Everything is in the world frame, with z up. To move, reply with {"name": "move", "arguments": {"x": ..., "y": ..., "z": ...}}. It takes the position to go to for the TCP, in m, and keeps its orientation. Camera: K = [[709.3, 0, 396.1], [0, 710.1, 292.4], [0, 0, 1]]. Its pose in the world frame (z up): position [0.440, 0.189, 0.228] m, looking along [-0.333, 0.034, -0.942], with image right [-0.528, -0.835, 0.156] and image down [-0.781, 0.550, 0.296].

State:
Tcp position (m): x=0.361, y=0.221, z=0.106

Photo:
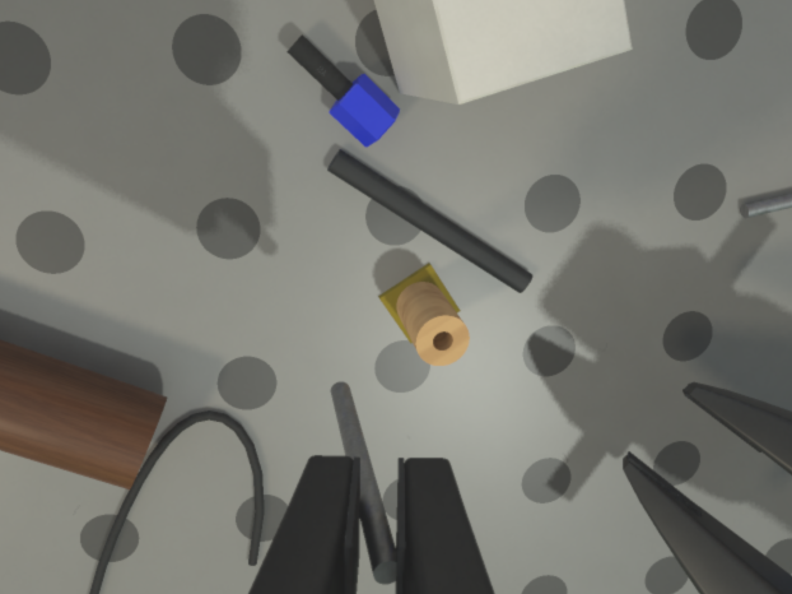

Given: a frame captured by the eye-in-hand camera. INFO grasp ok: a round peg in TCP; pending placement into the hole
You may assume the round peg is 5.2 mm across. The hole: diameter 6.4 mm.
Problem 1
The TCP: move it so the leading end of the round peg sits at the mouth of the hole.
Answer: {"name": "move", "arguments": {"x": 0.344, "y": 0.192, "z": 0.079}}
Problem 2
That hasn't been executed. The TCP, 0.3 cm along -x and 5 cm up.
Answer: {"name": "move", "arguments": {"x": 0.358, "y": 0.221, "z": 0.156}}
